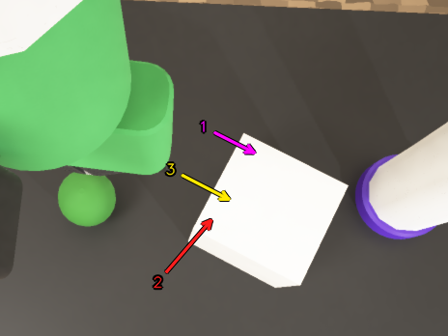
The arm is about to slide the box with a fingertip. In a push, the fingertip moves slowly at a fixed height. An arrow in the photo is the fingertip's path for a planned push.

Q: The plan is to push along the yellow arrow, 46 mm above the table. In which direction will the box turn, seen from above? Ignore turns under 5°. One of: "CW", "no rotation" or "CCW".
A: no rotation
